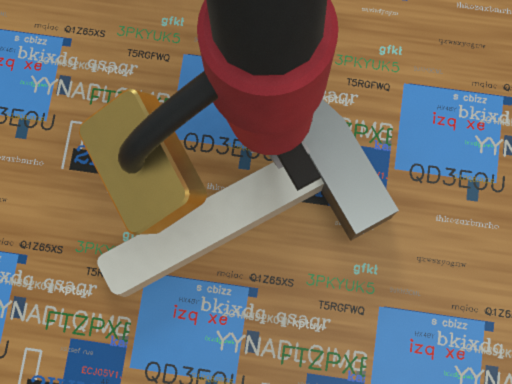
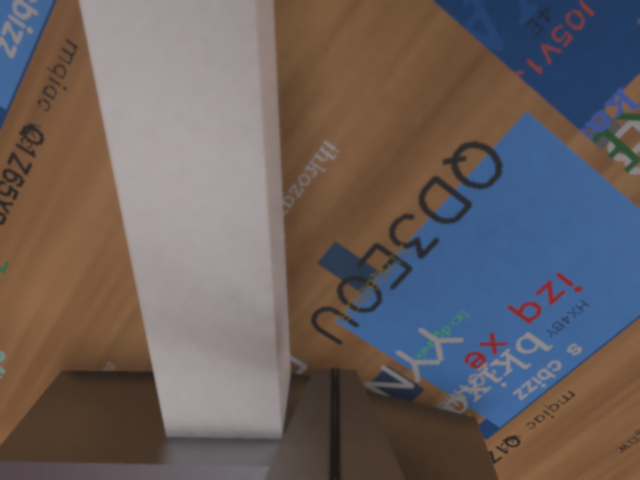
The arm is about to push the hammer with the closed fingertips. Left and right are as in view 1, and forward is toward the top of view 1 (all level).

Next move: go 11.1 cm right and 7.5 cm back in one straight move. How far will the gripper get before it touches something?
About 3.7 cm
